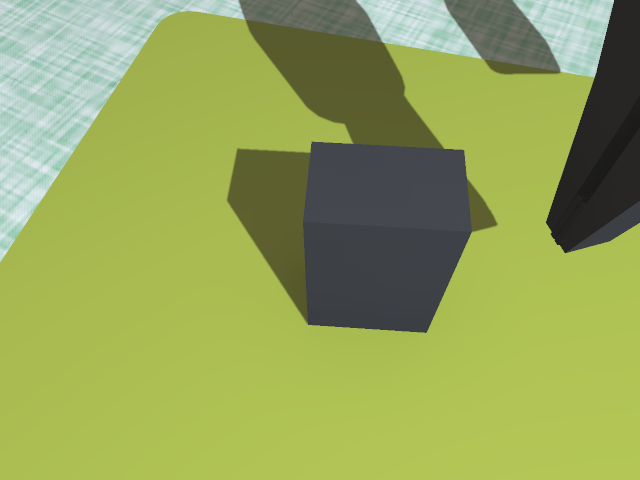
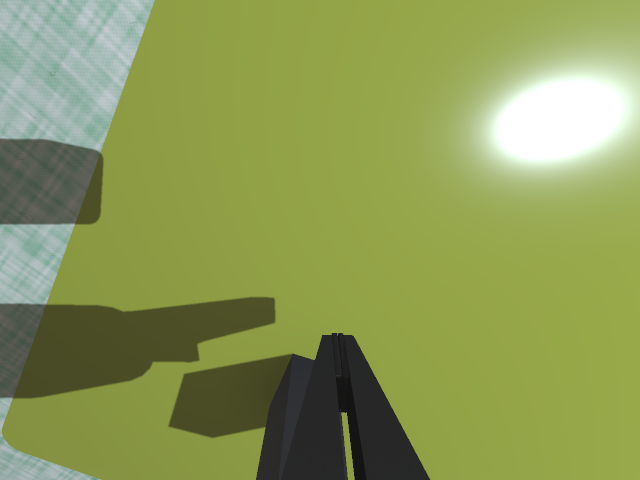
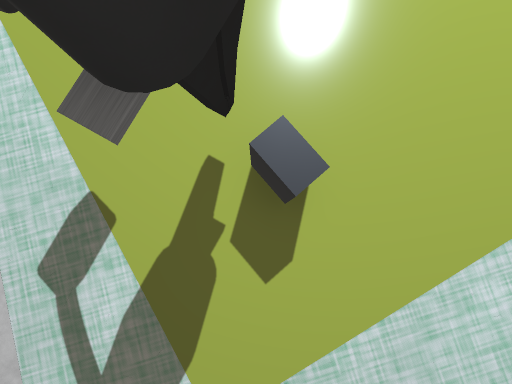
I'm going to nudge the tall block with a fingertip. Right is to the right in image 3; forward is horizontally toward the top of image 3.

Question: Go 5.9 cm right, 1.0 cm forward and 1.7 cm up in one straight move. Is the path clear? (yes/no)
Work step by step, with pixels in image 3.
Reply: Path of the gripper's tip: [220, 106] to [302, 82]
Height above the table: 4.0 cm to 5.7 cm
Nothing is in the way.
Answer: yes
